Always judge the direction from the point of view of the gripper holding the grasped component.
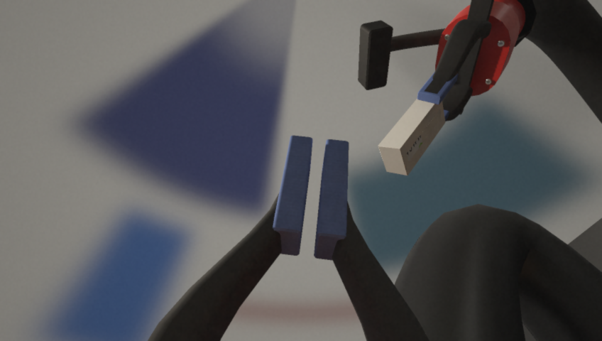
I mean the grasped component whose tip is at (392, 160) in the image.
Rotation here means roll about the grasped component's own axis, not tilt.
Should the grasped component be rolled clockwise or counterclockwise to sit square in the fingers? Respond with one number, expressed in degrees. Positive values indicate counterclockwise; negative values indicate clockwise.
17
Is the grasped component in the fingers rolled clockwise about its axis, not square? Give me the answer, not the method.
yes
